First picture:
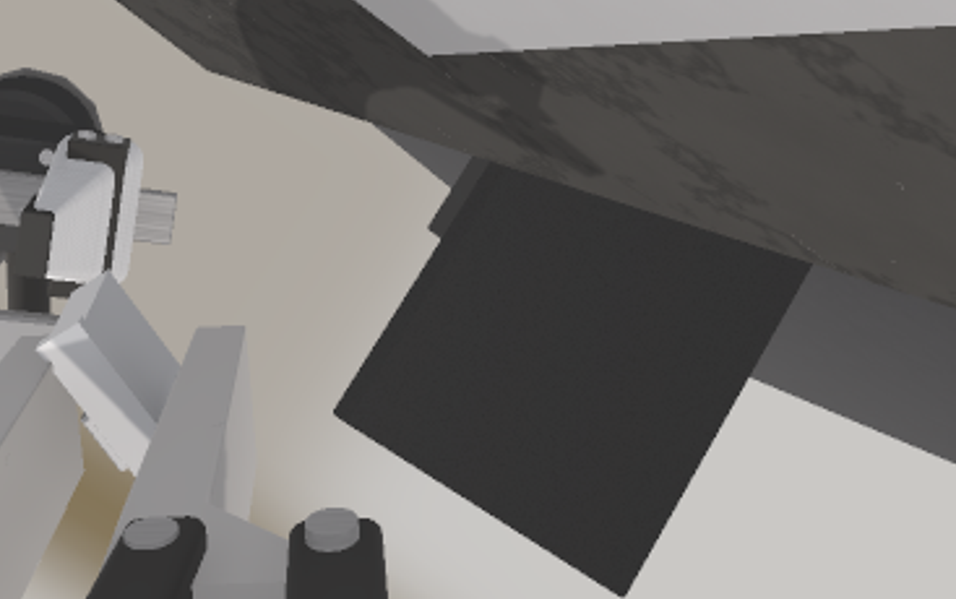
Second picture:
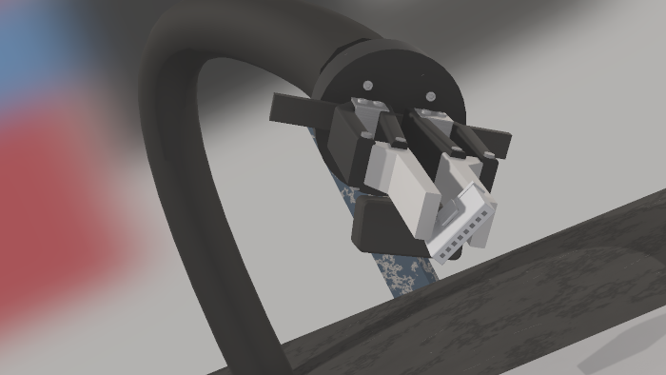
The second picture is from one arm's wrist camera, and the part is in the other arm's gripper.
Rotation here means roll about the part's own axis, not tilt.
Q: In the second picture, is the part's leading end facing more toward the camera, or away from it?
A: toward
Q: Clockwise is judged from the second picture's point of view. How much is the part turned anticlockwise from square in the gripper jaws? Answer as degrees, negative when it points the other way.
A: -29
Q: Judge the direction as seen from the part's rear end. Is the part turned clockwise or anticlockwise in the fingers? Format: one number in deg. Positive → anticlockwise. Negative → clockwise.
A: +29
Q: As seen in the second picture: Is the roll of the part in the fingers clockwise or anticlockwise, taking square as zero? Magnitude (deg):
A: clockwise, 29°
